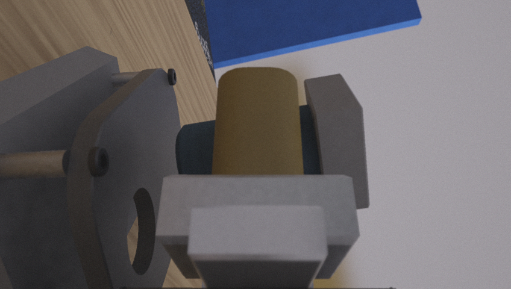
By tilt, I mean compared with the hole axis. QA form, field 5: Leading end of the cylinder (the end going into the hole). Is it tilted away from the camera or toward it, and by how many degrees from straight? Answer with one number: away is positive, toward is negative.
4.1°
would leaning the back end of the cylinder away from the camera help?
yes
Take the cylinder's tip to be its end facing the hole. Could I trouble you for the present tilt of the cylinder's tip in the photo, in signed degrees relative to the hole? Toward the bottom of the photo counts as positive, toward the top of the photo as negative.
+5.4°
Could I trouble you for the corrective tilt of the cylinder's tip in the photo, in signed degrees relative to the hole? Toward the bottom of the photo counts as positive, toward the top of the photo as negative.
-5.4°
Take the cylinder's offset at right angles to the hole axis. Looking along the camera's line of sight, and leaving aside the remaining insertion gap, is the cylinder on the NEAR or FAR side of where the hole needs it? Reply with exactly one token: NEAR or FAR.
FAR
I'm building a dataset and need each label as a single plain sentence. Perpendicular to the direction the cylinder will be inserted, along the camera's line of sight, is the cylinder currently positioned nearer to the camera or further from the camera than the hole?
It is positioned further from the camera.
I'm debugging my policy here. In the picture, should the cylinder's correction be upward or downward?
Downward
